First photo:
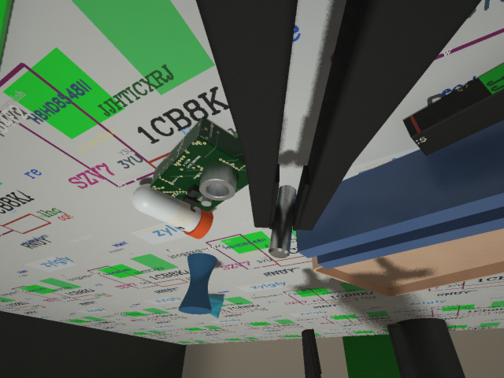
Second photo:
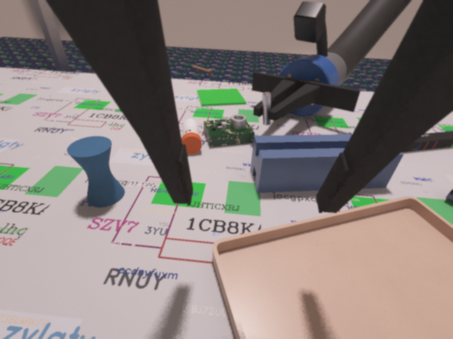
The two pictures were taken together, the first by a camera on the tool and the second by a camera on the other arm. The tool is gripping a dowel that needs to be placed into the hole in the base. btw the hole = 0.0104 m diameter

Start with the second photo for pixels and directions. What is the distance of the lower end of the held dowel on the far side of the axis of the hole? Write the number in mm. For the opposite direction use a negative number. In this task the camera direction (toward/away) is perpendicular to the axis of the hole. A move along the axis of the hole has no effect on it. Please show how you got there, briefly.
The second photo: tip at [266, 124], hole at [238, 117]
The first photo: tip at [287, 189], hole at [217, 190]
Let g be the gap along the axis, d the offset away from the second photo's camera, and s the offset to the right in the second photo
s ≈ 29.5 mm
In the second photo it looks -5.0 mm out along the axis: 0.91 g + 0.42 d - 0.03 s = -5.0
In the first photo it looks -4.4 mm out along the axis: 0.82 g - 0.46 d - 0.35 s = -4.4
Solving: g = 0.8 mm, d = -11.5 mm
=> -11.5

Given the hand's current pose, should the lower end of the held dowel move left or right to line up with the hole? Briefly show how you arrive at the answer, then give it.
Tip at [266, 124], hole at [238, 117]
Gap along the axis ≈ 0.7 mm
Pushed straight in, it lands at [266, 124]
Its miss has a component of 28.7 px right
Scale that way ≈ 0.97 px/mm
Offset = 28.7 / 0.97 = 29.6 mm
=> left

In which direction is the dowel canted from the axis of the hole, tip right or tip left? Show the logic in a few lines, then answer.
Tip at [266, 124]
30 mm back along its center line: [266, 94]
If it were straight, that would be at [271, 95]
The difference has a component of 4.4 px left
At about 1.07 px/mm, that's 4.4 / 1.07 = 4.1 mm
Its tail end leans asin(4.1 / 30) = 8° that way, so its tip points right
=> right

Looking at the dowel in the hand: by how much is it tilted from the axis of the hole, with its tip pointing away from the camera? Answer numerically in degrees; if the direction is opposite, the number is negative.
-5

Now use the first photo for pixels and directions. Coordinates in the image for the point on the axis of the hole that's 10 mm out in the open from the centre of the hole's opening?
[215, 209]

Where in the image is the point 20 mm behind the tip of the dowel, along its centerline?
[282, 228]

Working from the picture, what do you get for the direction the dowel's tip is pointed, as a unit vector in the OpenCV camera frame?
[0.18, -0.78, 0.60]

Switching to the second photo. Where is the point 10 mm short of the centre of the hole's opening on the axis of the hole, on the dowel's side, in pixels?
[239, 108]

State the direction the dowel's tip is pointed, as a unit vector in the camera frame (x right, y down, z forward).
[0.09, 0.86, 0.51]

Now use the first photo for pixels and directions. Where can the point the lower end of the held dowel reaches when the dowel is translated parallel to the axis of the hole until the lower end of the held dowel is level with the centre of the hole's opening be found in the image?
[287, 188]
